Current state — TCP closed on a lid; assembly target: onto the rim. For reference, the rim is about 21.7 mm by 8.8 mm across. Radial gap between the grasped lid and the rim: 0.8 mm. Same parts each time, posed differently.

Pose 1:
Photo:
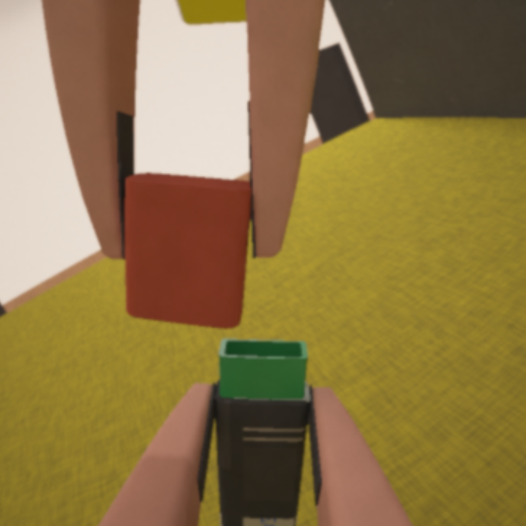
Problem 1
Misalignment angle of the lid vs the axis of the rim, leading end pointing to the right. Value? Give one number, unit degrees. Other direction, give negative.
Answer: -4
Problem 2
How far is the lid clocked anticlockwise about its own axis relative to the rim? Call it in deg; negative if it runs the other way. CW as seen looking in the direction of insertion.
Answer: -2
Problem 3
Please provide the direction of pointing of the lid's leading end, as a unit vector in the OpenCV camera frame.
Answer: [-0.09, 0.96, 0.26]

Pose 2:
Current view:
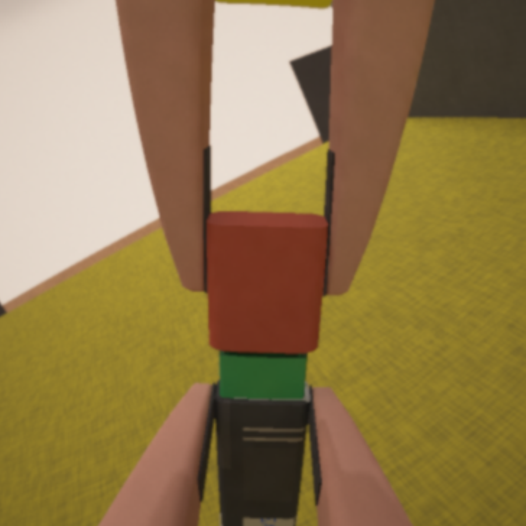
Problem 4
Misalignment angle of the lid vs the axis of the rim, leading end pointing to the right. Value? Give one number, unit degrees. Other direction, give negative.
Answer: 0
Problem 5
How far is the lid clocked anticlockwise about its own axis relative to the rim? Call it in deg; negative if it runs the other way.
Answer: 0
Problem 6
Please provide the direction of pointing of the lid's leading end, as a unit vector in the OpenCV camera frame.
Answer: [-0.03, 0.96, 0.26]

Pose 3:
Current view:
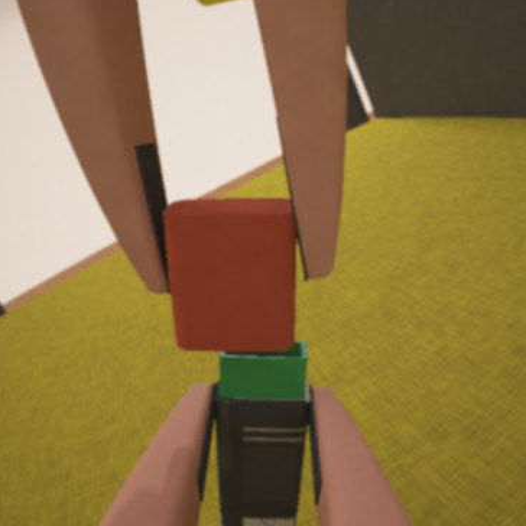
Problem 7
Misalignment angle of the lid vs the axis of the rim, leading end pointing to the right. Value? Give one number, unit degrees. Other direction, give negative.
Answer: 2
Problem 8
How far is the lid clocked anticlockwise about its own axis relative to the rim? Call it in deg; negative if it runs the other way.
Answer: 1
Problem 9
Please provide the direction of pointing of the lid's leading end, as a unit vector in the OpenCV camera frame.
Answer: [0.01, 0.95, 0.30]

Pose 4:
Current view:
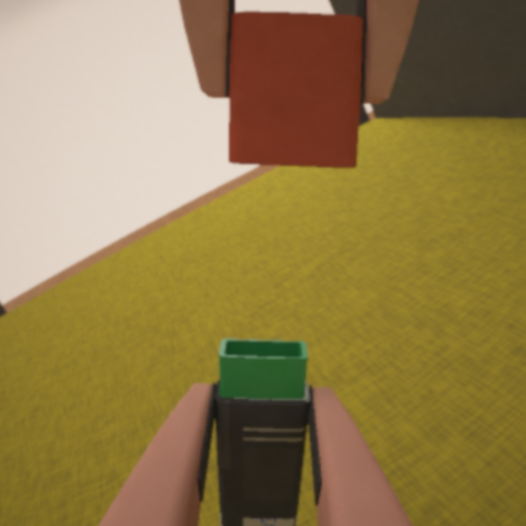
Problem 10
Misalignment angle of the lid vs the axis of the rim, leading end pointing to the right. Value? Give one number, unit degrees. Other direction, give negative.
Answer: 0
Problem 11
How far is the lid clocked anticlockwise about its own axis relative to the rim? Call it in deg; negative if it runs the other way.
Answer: -2
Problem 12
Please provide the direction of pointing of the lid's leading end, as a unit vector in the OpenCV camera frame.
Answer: [-0.03, 0.96, 0.26]

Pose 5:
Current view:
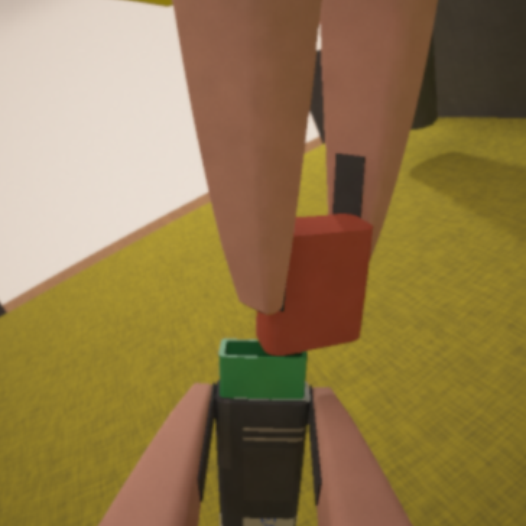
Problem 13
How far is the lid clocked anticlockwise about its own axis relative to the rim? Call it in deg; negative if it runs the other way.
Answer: 19
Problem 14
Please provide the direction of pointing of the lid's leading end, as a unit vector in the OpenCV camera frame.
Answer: [-0.03, 0.95, 0.31]

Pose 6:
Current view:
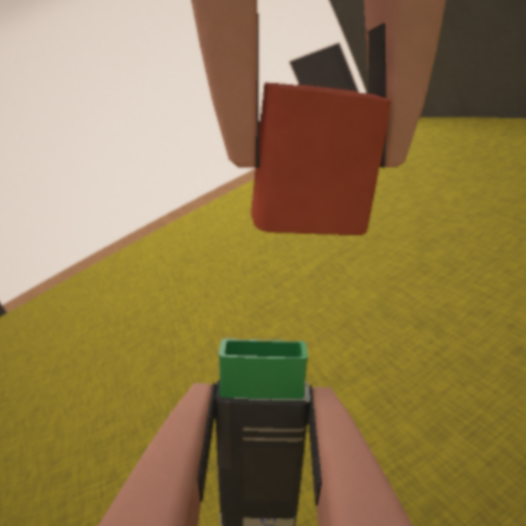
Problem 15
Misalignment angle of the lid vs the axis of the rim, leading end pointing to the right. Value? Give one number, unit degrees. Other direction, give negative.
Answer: -5
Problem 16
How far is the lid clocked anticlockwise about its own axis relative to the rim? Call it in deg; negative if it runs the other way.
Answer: 9
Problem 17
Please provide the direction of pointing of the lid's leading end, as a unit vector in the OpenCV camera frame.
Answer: [-0.10, 0.92, 0.39]

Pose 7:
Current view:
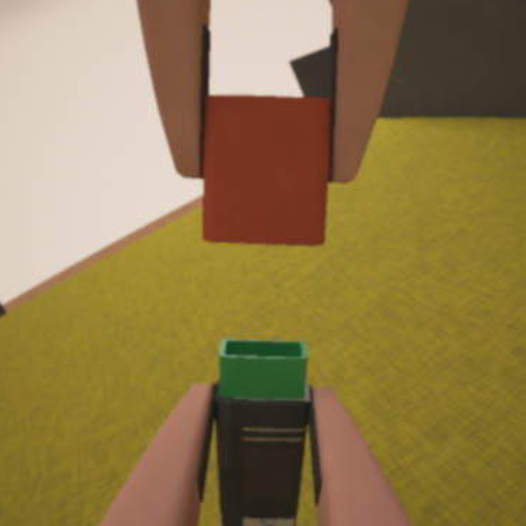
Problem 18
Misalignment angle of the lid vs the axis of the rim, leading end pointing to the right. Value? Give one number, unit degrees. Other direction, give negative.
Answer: 0
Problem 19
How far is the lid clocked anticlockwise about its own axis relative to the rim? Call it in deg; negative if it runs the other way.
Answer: 0
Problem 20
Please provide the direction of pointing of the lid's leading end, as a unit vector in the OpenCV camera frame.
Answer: [-0.04, 0.99, 0.17]

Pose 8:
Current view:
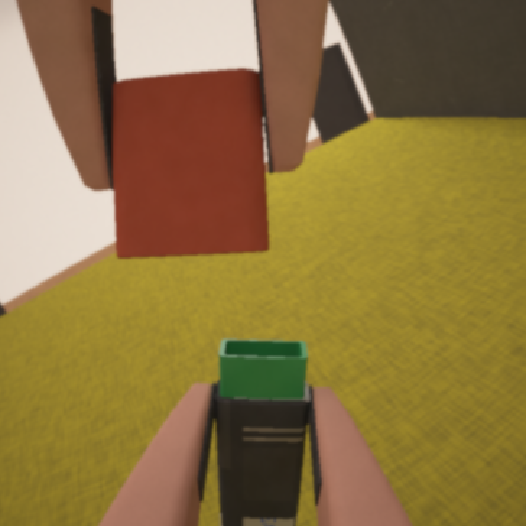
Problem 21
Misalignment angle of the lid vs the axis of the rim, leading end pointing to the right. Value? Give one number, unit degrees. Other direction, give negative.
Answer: 4
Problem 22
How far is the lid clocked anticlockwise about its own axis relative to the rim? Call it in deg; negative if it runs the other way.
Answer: 0
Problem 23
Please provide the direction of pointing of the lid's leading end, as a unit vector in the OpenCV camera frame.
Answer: [0.05, 1.00, 0.00]
